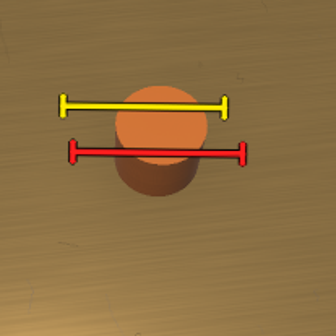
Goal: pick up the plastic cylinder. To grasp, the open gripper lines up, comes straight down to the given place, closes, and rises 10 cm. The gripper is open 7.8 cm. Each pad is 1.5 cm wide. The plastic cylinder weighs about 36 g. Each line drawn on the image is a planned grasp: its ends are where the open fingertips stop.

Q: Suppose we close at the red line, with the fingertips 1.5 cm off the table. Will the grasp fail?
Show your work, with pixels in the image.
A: Open fingertips: (72, 151) and (242, 153)
Way in: clear.
The fingers overlap it by 1.7 cm from their tips.
Width at the pads: 3.9 cm
Once gripped, the pads press on it head-on.
Weight: about 36 g
Center of mass: (158, 142), 0.5 cm horizontally from the middle of where it's gripped
The pads can hold that.
Answer: No
